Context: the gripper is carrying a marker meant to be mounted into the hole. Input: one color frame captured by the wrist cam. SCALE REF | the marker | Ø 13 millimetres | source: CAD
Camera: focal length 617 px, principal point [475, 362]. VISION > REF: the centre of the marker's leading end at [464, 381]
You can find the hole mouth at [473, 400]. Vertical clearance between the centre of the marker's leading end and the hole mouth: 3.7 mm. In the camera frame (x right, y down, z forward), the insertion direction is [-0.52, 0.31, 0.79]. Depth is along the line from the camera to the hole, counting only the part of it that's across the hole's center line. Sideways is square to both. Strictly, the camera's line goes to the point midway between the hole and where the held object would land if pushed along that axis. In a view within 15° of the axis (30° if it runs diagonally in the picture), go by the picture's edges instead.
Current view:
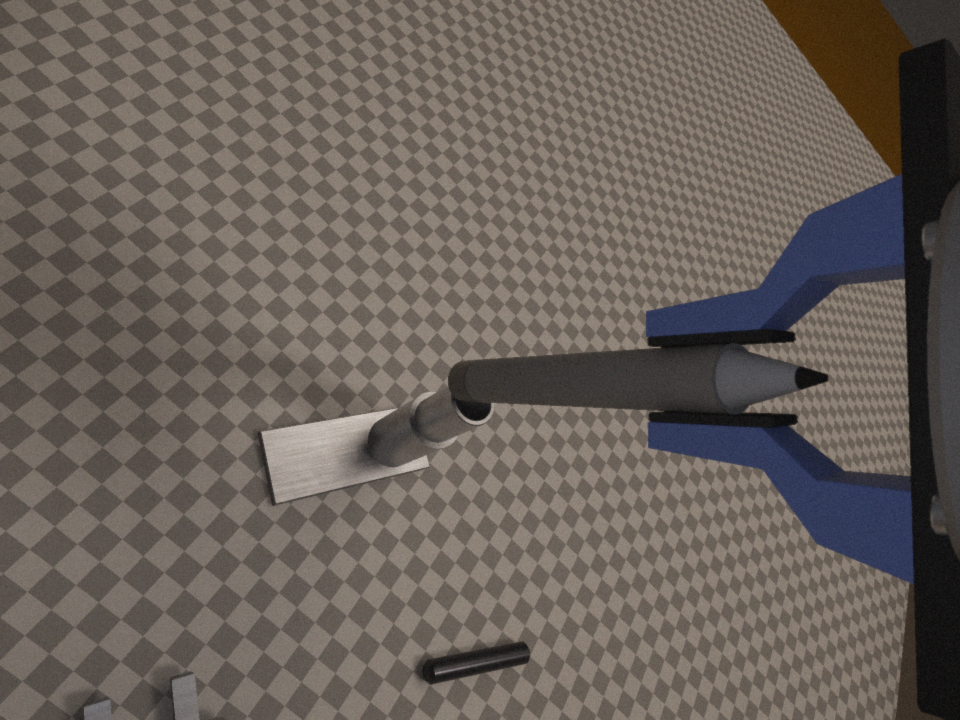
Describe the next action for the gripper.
Swing the marker's tail end 15° toward the top of the picture and 8° to the far side, pivoting on its leading end. Move the marker 0.70 cm toward the bottom of the picture and 0.24 cm to the far side. Then slide it straight in.
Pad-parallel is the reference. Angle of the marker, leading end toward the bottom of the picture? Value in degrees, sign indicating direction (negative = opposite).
0
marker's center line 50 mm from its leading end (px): [567, 380]
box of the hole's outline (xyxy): [455, 380, 491, 421]
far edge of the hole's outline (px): [488, 392]
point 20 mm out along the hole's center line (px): [508, 383]
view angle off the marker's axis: 31°
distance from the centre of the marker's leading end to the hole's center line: 0.74 cm
